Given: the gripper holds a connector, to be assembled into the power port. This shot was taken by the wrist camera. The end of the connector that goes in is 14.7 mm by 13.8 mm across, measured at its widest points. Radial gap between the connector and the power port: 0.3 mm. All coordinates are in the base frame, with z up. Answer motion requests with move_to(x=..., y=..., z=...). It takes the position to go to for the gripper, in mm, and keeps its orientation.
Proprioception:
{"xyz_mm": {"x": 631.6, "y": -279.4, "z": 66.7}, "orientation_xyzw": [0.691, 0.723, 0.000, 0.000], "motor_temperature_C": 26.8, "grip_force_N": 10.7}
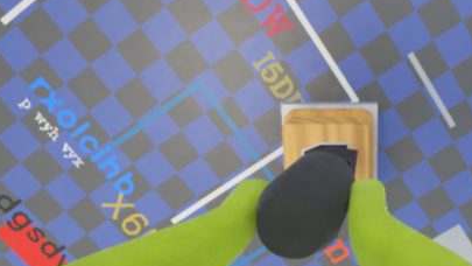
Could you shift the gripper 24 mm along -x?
move_to(x=607.6, y=-279.4, z=66.7)
